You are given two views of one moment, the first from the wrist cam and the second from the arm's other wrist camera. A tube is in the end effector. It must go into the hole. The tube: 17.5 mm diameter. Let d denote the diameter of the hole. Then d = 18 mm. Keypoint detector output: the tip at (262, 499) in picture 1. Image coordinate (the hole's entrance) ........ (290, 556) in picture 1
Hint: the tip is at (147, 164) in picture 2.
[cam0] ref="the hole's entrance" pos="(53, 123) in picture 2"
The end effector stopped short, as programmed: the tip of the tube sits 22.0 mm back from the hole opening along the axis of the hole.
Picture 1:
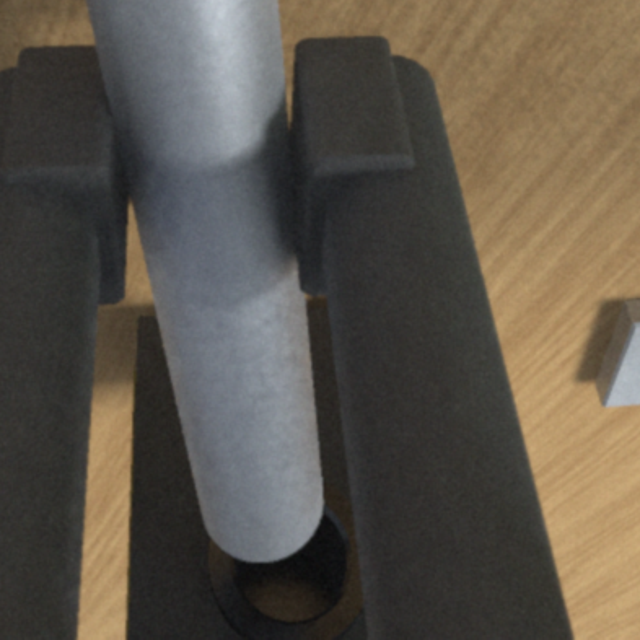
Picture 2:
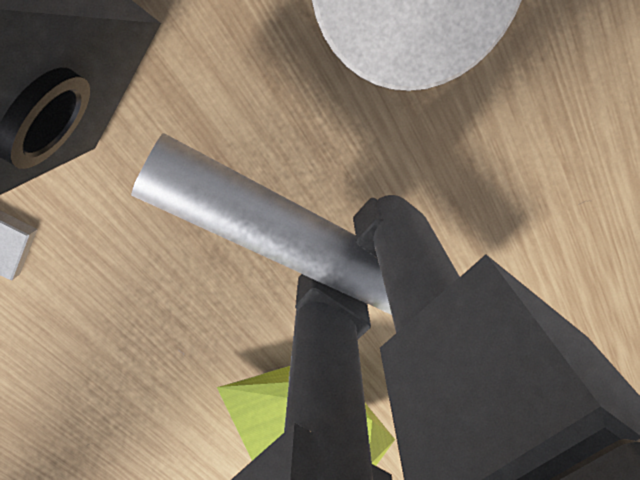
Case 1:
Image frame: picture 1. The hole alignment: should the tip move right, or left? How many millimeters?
Right, 4.9 mm
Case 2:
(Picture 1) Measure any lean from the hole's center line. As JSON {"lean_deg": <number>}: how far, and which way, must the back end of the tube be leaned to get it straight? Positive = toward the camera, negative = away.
{"lean_deg": 7}
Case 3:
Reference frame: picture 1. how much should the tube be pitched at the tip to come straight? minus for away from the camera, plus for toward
-7°
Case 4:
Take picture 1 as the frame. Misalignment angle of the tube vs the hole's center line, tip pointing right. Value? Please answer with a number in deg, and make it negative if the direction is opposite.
6
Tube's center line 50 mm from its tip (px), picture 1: (225, 269)
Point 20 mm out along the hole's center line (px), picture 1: (295, 505)
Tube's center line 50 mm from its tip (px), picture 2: (315, 247)
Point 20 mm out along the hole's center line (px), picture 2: (131, 174)
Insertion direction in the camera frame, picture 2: [-0.79, -0.55, -0.28]
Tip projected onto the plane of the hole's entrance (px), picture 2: (62, 106)
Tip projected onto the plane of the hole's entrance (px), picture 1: (259, 555)
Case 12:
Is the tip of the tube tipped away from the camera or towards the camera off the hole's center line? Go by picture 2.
Towards
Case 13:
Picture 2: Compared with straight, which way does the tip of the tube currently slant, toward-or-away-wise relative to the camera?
Toward the camera
